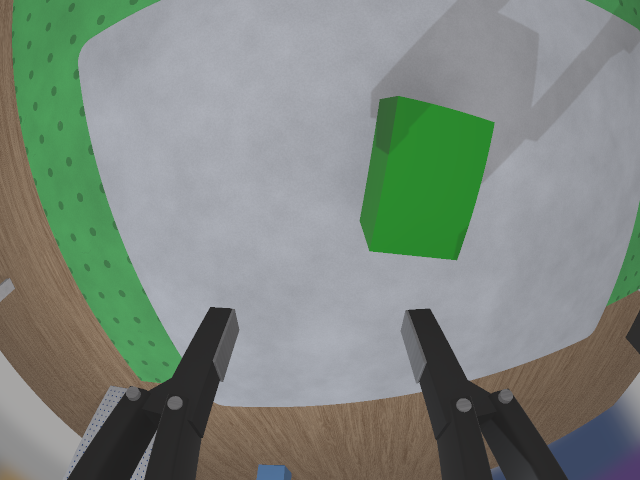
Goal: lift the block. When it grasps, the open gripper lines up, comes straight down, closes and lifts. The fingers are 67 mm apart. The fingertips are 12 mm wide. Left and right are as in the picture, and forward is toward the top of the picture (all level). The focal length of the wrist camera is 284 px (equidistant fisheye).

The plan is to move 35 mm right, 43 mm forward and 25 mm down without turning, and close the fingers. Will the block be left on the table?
No

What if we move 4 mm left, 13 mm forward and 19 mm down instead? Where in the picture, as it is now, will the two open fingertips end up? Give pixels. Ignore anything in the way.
(234, 268) and (387, 269)
